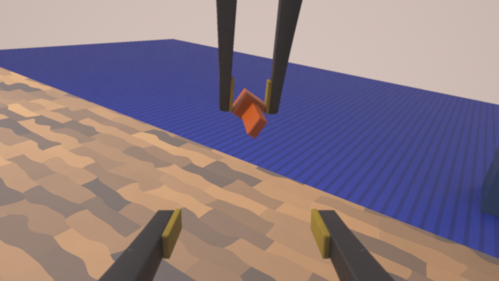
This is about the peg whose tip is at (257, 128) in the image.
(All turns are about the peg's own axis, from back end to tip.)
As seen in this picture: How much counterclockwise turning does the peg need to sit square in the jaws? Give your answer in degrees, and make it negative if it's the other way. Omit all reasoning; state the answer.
31
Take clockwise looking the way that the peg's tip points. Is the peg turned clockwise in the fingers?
No
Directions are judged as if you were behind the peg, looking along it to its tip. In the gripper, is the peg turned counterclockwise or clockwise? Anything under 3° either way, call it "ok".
Counterclockwise
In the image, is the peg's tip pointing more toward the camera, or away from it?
Toward
